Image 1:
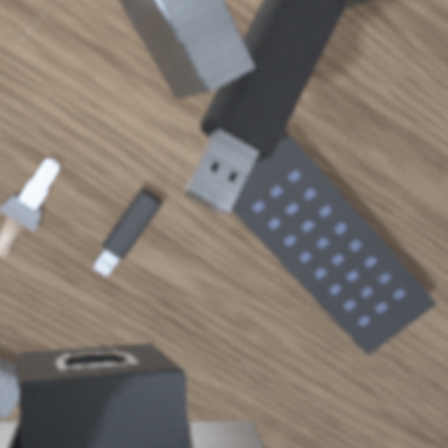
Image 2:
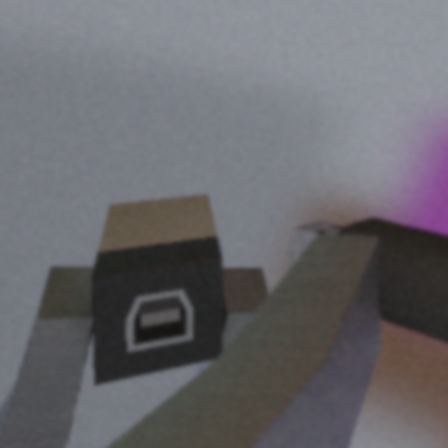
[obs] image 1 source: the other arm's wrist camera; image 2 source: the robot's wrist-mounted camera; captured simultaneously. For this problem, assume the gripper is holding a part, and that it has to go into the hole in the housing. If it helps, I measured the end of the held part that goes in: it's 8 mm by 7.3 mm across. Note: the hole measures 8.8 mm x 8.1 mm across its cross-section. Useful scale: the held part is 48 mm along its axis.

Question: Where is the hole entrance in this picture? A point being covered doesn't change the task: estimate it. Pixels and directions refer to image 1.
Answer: (94, 359)
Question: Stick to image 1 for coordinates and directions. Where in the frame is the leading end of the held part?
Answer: (203, 202)
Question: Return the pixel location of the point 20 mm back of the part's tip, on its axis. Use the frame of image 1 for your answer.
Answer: (253, 103)
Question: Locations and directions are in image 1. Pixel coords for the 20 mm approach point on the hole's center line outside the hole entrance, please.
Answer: (90, 217)
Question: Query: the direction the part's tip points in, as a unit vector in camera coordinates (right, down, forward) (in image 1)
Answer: [-0.45, 0.88, -0.13]
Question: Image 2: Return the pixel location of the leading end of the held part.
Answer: (305, 244)
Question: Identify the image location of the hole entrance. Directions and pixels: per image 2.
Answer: (160, 319)
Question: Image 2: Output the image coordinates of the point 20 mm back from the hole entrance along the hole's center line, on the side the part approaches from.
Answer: (160, 372)
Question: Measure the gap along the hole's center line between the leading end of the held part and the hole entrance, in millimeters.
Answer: 22
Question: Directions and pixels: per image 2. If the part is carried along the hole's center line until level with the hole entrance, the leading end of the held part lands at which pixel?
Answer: (285, 208)
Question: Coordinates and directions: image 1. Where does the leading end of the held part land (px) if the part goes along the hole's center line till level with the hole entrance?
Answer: (207, 330)
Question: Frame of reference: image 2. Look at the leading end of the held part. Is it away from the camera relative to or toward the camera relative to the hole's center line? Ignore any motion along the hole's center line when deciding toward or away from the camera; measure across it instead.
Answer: toward
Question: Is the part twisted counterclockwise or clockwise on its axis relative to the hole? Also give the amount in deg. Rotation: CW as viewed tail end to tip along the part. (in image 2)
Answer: 2.2 degrees clockwise
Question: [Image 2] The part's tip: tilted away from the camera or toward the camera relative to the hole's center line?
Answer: toward
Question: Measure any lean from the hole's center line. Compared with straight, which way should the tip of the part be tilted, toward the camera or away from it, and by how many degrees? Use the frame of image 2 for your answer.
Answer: Away from the camera, 5.8°
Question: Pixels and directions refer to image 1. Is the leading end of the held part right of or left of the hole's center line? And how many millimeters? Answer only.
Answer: 18 mm right
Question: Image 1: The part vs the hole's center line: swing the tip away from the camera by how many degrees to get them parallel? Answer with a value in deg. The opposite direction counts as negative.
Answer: 7.3
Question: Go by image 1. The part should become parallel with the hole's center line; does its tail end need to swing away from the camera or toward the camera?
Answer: toward
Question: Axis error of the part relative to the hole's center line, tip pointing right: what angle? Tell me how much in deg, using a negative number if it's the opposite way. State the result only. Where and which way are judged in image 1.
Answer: -28.9
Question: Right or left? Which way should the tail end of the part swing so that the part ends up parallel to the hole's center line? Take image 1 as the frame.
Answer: left
